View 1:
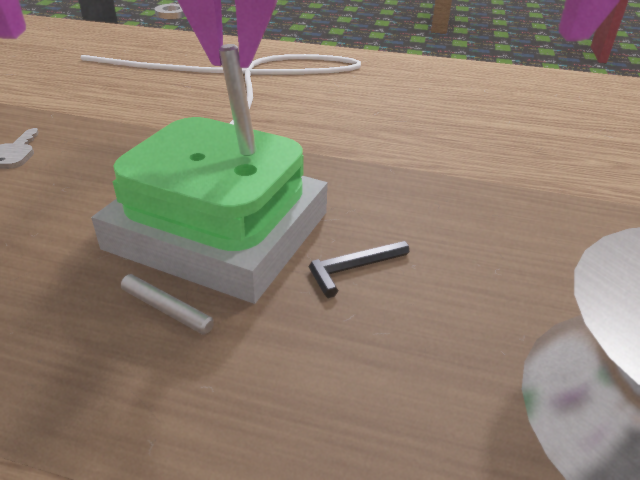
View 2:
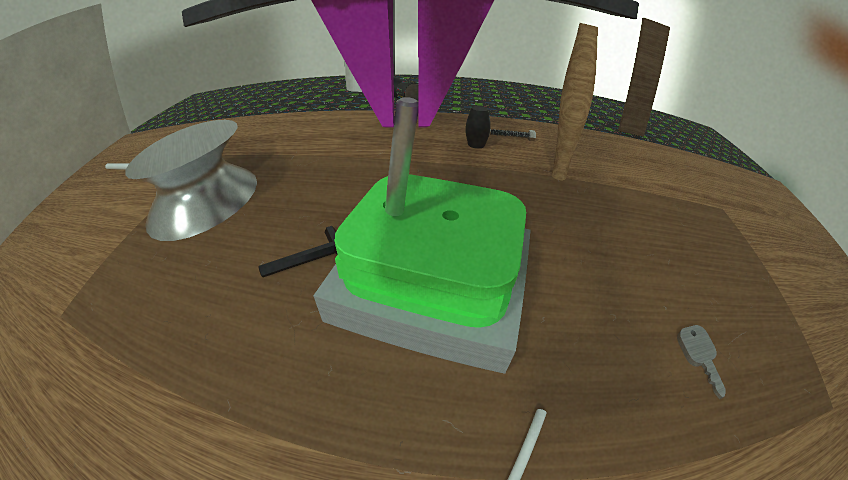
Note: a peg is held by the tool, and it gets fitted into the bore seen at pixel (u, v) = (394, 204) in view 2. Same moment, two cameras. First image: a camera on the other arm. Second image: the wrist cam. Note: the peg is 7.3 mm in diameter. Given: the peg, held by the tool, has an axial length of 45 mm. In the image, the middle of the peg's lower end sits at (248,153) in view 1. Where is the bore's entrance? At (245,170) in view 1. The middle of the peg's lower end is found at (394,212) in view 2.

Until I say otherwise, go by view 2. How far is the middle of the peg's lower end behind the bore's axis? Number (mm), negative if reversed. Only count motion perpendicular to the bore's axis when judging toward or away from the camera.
-9.3

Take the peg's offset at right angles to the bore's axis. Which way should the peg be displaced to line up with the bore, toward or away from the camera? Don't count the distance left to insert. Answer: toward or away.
away
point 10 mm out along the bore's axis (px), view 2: (393,183)

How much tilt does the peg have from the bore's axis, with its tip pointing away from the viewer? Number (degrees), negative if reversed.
+3.6

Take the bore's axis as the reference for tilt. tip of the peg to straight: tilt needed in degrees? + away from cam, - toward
-3.6°
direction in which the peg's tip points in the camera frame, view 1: [0.10, 0.82, 0.56]
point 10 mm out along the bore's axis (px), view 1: (244,148)
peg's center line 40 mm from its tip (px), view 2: (406,115)
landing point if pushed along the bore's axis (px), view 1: (249,158)
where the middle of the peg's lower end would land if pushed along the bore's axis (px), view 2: (394,217)

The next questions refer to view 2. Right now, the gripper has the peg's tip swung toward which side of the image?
Left

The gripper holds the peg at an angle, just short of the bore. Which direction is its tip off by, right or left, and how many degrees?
Left, 7.3 degrees
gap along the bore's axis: 2.6 mm
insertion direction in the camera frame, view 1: [-0.03, 0.79, 0.62]
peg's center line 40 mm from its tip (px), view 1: (230,60)
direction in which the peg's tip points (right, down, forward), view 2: [-0.15, 0.72, 0.68]

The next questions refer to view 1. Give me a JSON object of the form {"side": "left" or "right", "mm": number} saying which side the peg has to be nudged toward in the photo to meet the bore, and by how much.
{"side": "left", "mm": 1.7}

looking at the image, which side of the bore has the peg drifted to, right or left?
right
